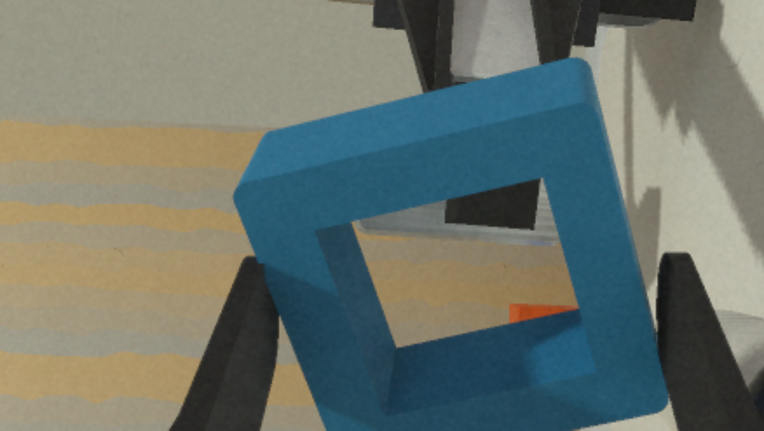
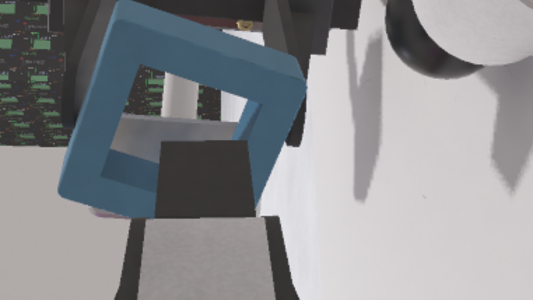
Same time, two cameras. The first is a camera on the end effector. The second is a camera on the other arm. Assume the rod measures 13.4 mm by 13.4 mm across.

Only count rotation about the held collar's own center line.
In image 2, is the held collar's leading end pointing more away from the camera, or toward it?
toward

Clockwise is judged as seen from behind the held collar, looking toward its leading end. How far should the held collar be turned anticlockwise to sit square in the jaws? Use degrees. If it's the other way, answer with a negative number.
-15
